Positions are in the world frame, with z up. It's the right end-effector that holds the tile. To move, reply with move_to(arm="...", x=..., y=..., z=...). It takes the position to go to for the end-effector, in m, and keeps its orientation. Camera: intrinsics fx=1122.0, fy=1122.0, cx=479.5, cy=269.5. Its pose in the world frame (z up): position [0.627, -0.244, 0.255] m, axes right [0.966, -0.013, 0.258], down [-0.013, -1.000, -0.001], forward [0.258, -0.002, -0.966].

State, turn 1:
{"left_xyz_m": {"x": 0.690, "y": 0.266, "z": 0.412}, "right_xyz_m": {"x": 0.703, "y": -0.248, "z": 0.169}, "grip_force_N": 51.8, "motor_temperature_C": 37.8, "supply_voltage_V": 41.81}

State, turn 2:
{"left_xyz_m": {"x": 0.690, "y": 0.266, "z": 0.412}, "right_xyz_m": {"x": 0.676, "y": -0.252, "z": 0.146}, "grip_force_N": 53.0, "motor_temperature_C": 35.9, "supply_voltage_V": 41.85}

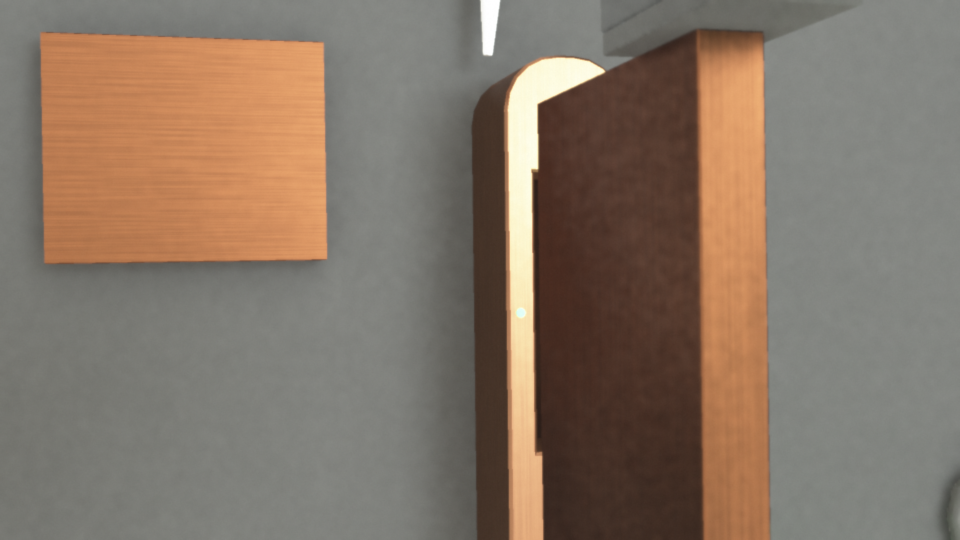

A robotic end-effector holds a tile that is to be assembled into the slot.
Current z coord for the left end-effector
0.412 m

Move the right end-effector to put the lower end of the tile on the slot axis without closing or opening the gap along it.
move_to(arm="right", x=0.703, y=-0.254, z=0.146)

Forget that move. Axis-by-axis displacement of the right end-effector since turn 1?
{"x": -0.027, "y": -0.004, "z": -0.023}
